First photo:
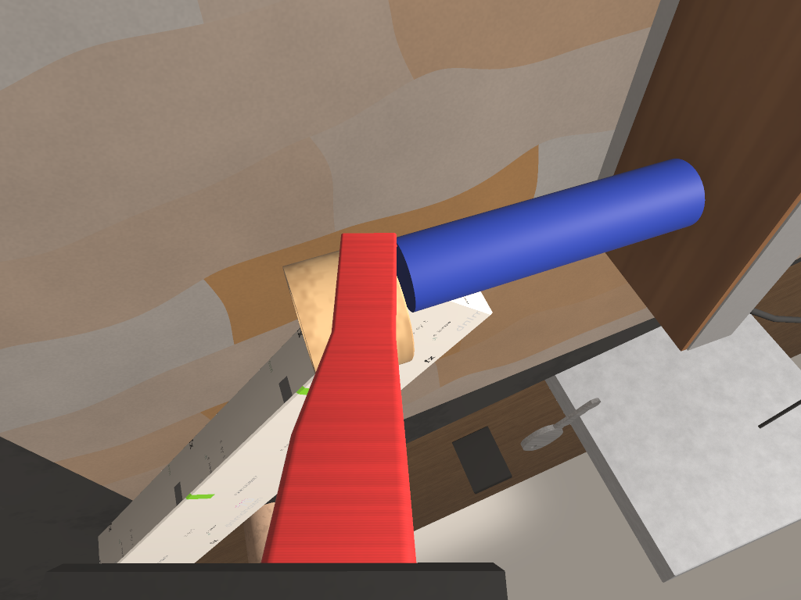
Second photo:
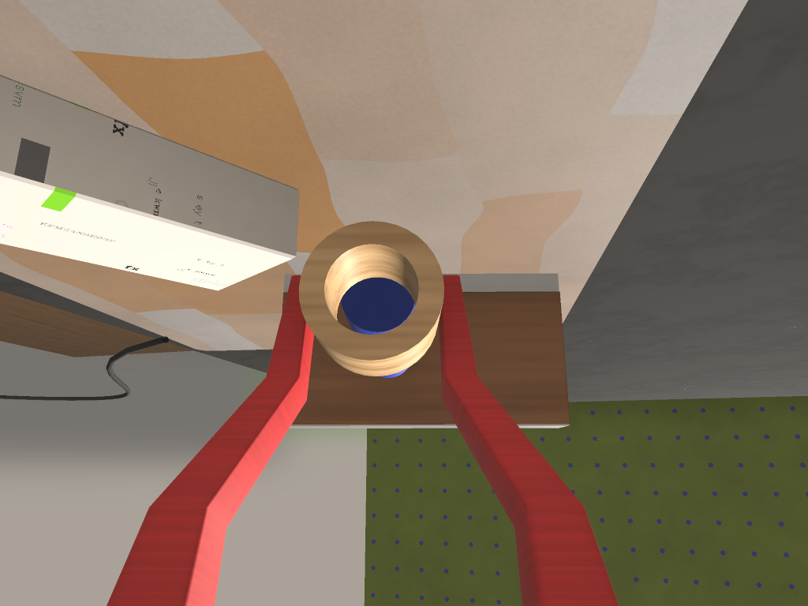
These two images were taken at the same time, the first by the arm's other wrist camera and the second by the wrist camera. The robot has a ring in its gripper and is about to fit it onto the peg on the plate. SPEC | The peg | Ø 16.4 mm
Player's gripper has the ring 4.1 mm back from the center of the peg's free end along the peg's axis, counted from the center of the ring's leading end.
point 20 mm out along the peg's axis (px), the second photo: x=372, y=265
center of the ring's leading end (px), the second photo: x=376, y=315
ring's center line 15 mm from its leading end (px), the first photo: x=322, y=322
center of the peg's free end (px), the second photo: x=378, y=295
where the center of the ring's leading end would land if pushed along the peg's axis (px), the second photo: x=377, y=319
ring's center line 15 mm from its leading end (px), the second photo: x=372, y=295
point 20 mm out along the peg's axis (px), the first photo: x=310, y=303

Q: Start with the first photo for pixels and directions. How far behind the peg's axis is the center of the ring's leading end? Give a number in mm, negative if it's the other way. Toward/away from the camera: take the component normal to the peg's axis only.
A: -3
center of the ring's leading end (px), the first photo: x=392, y=300
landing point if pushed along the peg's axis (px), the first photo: x=411, y=295
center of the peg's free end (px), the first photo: x=401, y=275

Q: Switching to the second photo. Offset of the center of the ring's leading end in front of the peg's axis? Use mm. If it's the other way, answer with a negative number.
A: 5

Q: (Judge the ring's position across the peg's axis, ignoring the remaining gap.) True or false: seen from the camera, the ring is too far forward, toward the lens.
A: True
